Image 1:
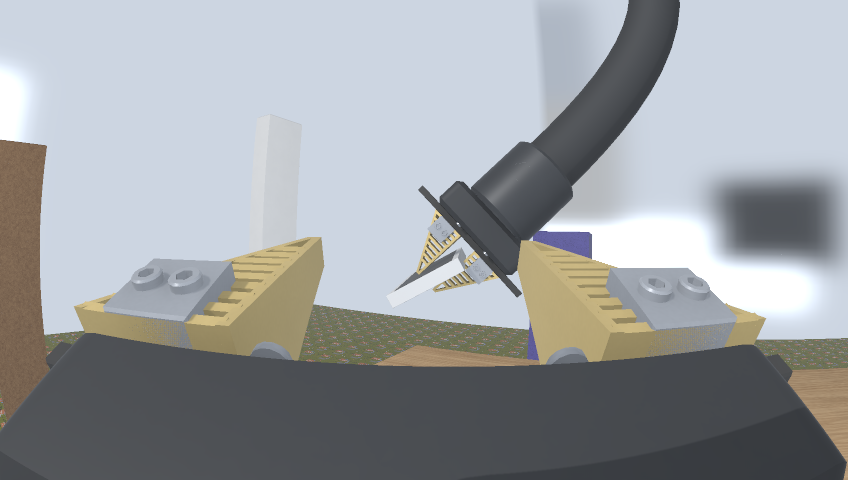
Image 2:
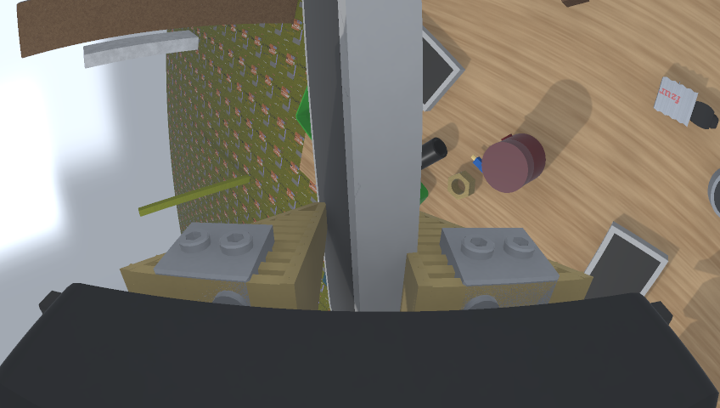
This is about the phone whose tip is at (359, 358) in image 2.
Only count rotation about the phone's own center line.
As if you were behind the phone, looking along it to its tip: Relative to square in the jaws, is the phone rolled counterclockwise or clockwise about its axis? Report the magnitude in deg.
Counterclockwise, 14 degrees
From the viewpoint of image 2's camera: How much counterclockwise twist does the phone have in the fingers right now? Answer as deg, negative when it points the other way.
14
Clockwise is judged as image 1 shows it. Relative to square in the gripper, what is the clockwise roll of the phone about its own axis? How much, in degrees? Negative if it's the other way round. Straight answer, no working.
14
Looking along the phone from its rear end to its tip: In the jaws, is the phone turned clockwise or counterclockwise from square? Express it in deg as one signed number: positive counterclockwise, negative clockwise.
14
